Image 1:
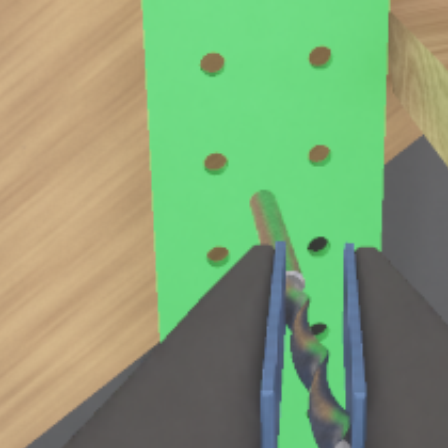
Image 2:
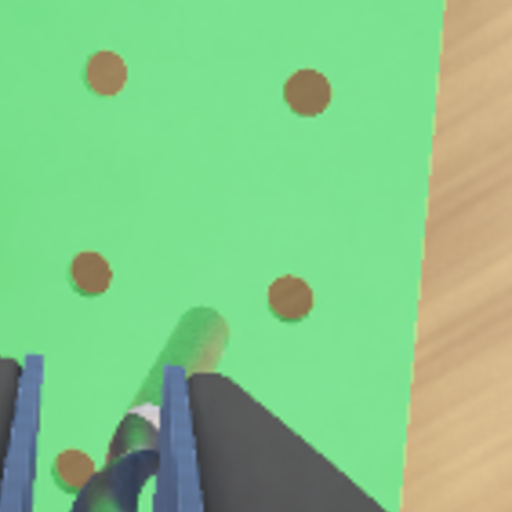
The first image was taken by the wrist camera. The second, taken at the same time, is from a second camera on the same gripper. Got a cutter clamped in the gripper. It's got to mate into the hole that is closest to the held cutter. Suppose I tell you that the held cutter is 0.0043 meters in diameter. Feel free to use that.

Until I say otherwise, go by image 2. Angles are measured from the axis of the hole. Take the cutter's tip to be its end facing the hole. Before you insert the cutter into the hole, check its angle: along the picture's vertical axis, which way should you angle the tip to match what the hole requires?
Down

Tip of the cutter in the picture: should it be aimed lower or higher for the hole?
lower

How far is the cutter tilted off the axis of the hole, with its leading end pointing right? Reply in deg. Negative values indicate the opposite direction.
0

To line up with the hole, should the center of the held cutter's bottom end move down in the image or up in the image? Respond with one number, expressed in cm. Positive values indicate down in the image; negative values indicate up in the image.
0.65
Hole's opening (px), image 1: [212, 64]
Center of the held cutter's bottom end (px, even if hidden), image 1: [262, 201]
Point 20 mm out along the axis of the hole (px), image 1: [222, 103]
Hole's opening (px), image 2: [289, 299]
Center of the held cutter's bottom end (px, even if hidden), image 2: [203, 331]
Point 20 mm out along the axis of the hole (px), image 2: [273, 343]
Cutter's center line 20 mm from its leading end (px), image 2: [159, 418]
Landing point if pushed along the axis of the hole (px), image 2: [259, 237]
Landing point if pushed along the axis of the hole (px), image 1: [232, 91]
